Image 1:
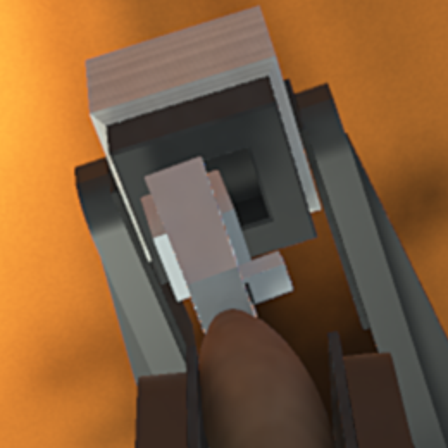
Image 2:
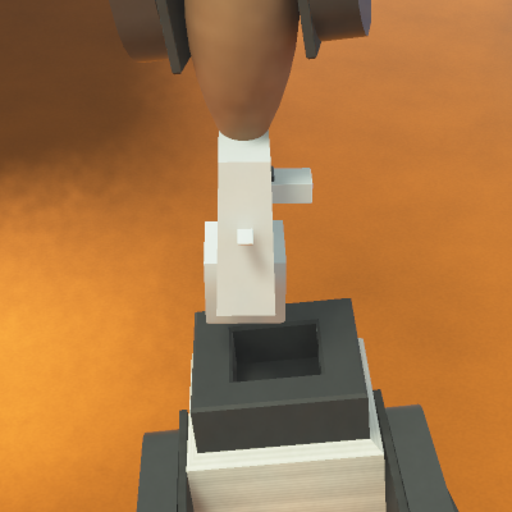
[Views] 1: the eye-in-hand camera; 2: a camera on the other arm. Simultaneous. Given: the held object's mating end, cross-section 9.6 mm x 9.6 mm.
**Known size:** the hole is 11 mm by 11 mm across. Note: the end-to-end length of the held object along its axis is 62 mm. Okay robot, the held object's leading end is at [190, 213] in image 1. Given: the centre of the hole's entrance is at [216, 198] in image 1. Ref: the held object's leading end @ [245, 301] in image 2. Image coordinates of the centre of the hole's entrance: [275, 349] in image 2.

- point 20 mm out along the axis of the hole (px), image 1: [237, 295]
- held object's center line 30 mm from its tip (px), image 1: [247, 373]
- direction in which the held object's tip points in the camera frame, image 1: [-0.23, -0.57, 0.79]
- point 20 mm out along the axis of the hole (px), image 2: [260, 210]
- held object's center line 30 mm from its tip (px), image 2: [242, 74]
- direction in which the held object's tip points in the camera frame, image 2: [0.01, 0.79, 0.61]
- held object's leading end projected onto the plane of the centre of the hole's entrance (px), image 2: [249, 338]
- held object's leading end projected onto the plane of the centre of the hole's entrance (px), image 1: [185, 187]
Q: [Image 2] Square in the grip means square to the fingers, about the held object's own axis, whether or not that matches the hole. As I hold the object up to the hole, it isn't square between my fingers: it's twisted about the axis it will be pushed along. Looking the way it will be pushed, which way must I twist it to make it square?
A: Clockwise
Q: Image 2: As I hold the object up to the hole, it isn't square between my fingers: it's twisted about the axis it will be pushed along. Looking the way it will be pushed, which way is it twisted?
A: Counterclockwise
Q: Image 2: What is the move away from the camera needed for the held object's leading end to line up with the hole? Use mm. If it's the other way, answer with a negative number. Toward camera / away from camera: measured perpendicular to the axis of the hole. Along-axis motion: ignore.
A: -3.0
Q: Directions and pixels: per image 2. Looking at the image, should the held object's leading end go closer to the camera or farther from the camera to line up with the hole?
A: closer
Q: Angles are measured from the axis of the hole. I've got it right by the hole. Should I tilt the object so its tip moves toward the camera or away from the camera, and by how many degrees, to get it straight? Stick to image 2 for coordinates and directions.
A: Tip toward the camera, 1.9°
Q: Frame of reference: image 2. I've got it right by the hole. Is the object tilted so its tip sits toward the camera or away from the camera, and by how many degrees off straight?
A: Tip away from the camera, 1.9°
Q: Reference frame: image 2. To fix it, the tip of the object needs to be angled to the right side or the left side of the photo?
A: It needs to be angled to the right side.
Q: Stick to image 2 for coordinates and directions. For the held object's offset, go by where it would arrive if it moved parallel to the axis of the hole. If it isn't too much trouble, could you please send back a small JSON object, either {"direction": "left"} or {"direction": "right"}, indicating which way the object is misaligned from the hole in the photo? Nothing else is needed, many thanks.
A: {"direction": "left"}
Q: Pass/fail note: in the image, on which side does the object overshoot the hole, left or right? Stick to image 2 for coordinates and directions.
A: Left
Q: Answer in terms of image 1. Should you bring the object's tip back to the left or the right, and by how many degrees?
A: The right, 5.5°
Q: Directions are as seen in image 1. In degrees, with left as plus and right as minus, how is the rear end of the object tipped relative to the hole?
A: -5.5°
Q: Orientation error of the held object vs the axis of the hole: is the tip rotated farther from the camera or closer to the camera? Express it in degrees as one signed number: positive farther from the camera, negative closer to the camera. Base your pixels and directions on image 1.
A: -1.0
